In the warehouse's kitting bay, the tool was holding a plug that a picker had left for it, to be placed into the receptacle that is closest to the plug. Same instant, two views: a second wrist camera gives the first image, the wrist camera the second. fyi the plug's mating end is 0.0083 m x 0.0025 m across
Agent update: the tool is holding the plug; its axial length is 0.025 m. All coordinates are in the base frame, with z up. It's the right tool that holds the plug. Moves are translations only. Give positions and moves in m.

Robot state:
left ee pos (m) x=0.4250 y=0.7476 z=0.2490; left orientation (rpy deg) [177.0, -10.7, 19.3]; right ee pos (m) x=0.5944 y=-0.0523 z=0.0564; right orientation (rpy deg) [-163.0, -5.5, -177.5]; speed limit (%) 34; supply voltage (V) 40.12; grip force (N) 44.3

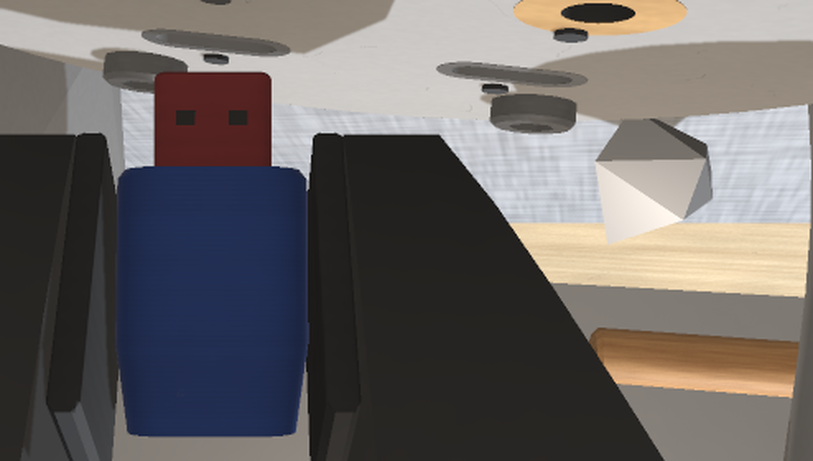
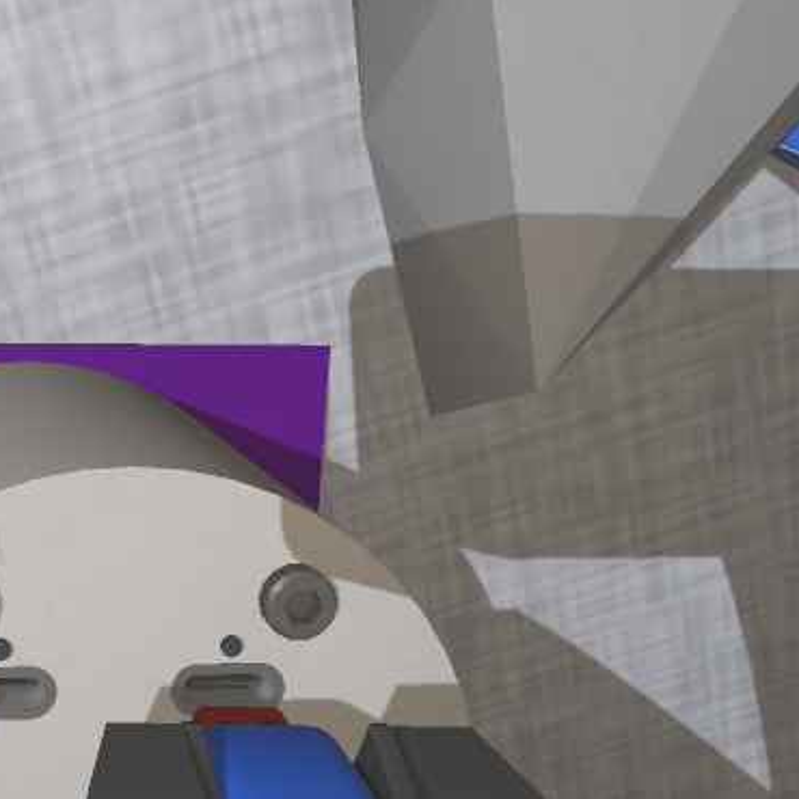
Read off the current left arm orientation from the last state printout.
[177.0, -10.7, 19.3]
